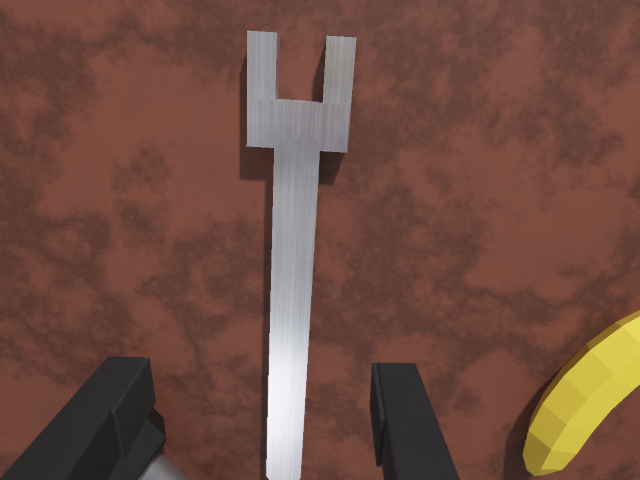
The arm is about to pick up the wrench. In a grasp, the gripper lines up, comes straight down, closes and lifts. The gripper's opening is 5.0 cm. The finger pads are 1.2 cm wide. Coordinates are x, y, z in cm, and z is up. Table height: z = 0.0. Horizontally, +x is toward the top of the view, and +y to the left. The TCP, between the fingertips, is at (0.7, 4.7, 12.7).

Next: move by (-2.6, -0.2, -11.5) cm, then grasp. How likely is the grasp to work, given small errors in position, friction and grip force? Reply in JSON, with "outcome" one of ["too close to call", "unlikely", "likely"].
{"outcome": "too close to call"}
